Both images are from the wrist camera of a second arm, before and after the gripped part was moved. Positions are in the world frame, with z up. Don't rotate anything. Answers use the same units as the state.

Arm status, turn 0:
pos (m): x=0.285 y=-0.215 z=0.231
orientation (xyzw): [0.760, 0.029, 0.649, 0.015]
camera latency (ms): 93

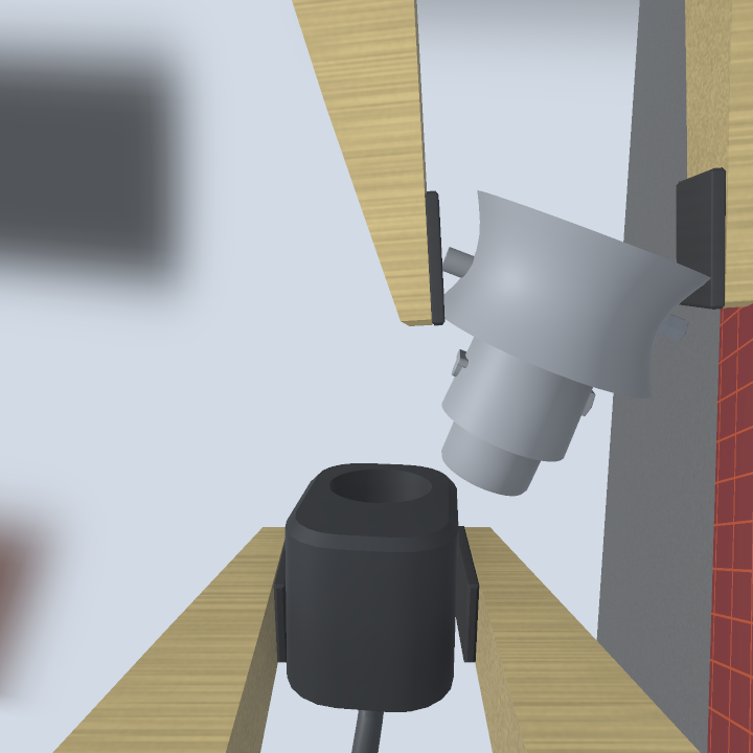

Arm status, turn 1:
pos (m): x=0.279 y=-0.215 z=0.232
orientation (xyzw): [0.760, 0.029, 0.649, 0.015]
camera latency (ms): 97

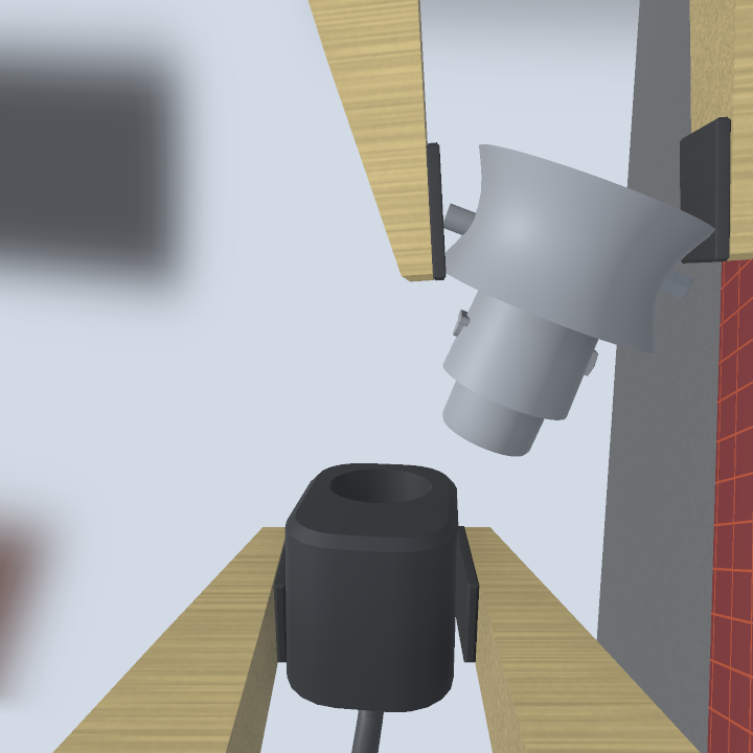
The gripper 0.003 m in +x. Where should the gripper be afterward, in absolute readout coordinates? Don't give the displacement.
x=0.282 y=-0.215 z=0.232

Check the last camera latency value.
97 ms

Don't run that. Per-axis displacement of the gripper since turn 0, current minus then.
x=-0.006 y=0.000 z=0.001
